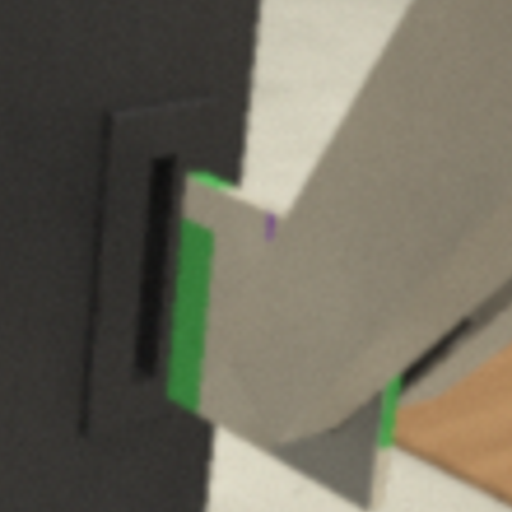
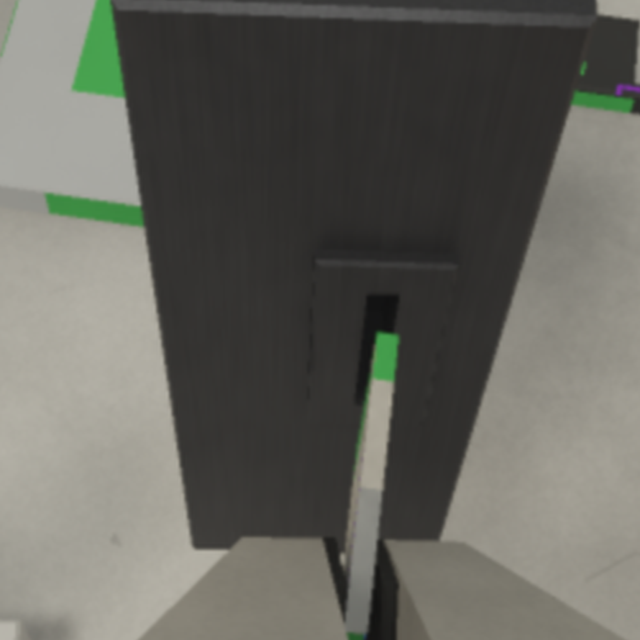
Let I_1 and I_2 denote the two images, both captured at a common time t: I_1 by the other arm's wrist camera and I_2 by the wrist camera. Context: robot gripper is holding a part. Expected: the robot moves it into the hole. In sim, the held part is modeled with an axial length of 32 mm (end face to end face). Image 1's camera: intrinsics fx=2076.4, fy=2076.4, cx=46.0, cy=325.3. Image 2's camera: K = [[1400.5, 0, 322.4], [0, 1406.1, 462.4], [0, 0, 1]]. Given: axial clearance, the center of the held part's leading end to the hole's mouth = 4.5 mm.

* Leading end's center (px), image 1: (184, 286)
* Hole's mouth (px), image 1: (153, 271)
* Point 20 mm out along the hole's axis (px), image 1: (287, 337)
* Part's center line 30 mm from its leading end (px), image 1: (377, 384)
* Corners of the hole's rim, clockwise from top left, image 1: (151, 158), (176, 154), (155, 378), (131, 384)
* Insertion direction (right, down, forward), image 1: [-0.62, -0.34, 0.71]
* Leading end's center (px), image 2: (376, 391)
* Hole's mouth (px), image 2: (375, 354)
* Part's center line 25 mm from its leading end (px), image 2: (352, 607)
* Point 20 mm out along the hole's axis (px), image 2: (374, 524)
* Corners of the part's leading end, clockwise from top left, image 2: (377, 331), (398, 334), (375, 443), (357, 441)
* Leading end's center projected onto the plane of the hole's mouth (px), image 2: (376, 354)
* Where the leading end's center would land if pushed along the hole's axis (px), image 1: (155, 271)
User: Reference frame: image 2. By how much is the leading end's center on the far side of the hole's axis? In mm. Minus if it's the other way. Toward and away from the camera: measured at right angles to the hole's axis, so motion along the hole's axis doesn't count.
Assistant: +0.1
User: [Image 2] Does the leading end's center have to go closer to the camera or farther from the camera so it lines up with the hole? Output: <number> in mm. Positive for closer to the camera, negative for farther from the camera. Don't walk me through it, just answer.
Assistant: +0.1
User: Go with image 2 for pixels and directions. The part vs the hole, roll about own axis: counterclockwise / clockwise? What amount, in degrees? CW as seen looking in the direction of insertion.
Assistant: Clockwise, 2°
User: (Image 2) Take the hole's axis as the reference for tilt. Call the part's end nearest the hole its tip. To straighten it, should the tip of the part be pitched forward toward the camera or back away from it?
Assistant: The tip should be pitched forward toward the camera.
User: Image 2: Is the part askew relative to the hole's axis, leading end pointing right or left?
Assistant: Right
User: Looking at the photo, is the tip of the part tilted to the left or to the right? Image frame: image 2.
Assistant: To the right.
